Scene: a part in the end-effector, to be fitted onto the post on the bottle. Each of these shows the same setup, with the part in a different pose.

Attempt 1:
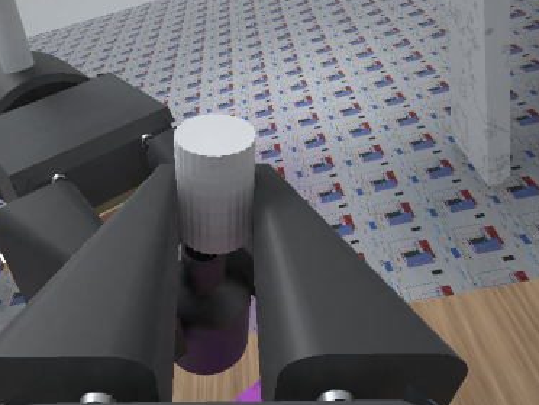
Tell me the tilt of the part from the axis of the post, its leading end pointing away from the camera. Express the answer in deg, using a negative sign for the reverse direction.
-7

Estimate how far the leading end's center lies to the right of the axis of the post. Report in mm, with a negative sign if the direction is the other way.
3

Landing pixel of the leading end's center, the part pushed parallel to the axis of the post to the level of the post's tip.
[215, 247]

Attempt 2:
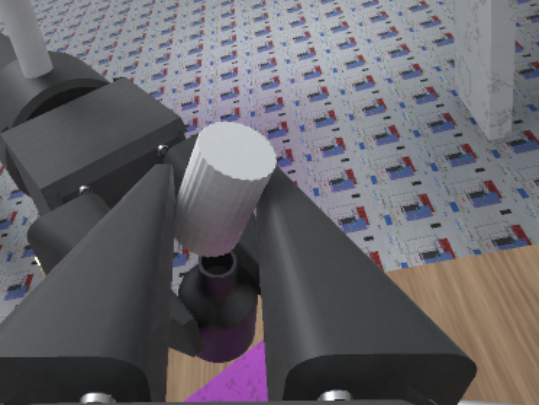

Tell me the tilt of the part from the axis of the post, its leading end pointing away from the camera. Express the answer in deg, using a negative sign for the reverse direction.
-2

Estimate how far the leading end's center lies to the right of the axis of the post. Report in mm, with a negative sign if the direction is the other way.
-3

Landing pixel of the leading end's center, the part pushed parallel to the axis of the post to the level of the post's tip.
[207, 282]

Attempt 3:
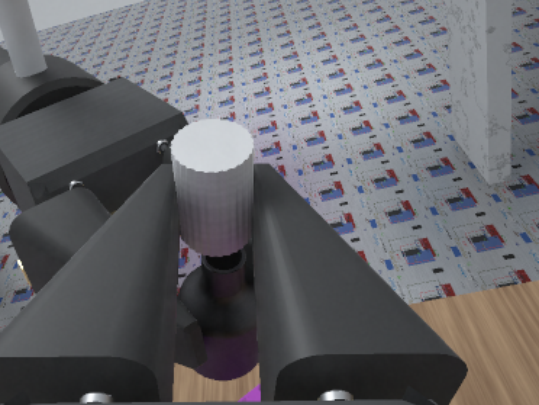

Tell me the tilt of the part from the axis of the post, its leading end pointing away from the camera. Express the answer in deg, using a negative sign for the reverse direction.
1

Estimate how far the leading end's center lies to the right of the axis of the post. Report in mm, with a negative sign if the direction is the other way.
-2

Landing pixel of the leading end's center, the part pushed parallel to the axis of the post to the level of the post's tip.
[216, 250]

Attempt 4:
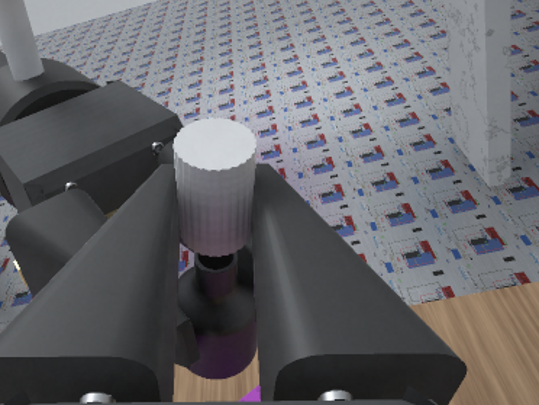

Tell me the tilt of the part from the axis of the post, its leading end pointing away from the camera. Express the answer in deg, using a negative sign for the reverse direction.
0

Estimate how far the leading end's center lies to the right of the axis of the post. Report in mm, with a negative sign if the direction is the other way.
0

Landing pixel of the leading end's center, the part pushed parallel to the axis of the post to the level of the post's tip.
[215, 255]
